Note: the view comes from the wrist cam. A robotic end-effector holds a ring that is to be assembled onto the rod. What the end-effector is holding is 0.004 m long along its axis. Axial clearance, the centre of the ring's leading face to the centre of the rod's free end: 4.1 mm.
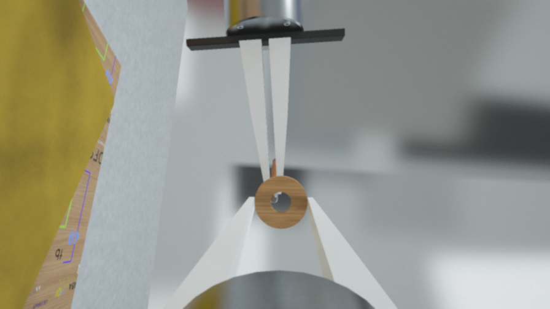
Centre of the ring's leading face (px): x=280, y=201
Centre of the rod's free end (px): x=273, y=199
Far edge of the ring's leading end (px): x=280, y=226
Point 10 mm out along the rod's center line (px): x=273, y=204
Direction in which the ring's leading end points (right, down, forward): [0.02, -0.05, 1.00]
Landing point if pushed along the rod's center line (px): x=280, y=199
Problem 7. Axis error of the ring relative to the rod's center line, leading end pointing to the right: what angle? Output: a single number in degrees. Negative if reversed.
1
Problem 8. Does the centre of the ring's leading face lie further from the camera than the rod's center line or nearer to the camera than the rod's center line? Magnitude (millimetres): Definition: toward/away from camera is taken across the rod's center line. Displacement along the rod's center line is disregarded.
0.2 mm nearer
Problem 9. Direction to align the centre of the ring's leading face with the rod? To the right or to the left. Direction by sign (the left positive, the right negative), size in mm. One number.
5.4
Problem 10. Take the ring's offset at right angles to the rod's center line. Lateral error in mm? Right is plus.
5.4 mm
